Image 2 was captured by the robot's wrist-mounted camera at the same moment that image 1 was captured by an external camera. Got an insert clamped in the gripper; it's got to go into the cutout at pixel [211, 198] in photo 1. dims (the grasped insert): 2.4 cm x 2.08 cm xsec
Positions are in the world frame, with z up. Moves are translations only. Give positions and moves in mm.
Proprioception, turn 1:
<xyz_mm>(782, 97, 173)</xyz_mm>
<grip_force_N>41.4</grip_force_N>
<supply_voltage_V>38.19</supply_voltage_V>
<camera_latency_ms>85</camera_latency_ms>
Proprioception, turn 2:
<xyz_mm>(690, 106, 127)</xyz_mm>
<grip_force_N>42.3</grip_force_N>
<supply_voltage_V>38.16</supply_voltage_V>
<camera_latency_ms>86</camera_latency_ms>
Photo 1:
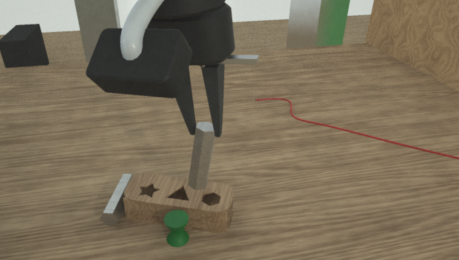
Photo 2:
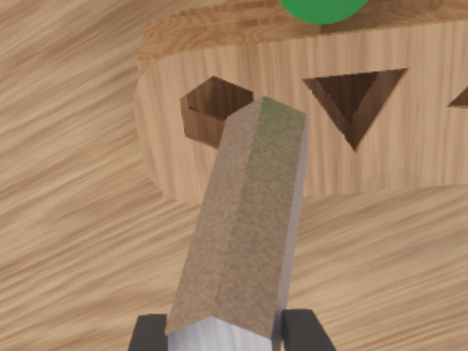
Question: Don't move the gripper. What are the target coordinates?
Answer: (690, 106, 127)
